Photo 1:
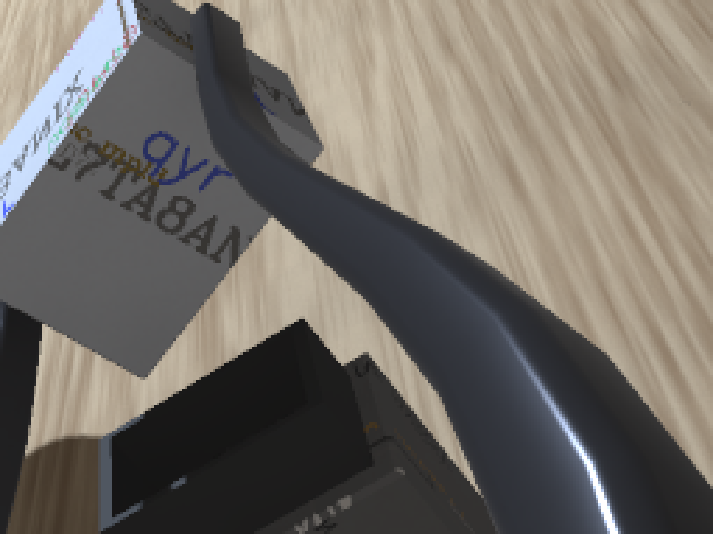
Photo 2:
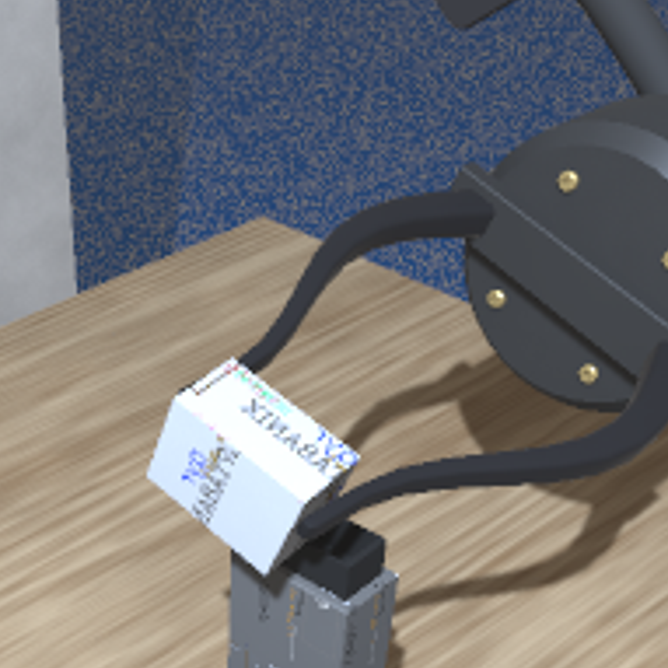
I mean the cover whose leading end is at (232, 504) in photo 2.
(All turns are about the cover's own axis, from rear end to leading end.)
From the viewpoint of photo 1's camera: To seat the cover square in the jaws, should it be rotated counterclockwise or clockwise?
clockwise
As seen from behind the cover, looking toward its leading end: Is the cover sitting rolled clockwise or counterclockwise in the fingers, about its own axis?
counterclockwise
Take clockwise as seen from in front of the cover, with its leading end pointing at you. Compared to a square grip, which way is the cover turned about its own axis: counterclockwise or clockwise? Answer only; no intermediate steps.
clockwise
